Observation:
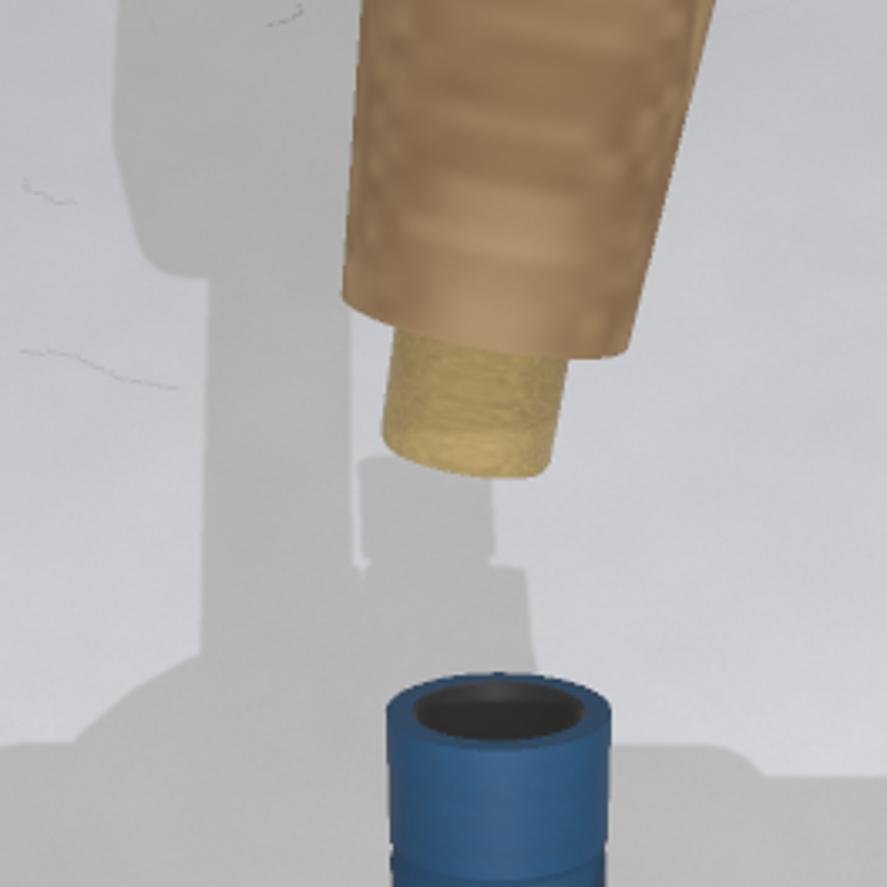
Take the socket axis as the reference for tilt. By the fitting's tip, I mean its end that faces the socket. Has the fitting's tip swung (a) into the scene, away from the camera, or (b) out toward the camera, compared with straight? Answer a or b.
a
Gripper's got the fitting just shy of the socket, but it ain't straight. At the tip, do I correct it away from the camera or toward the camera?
Toward
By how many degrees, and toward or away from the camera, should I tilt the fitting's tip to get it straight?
2 degrees, toward the camera.
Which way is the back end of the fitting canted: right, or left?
It's canted right.
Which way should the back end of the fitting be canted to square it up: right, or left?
It should be canted left.
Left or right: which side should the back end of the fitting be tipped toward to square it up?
Left
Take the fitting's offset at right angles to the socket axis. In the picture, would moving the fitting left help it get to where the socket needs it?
No
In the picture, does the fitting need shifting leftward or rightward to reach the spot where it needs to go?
It needs shifting rightward.
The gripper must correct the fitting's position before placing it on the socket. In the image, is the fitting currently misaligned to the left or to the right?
To the left
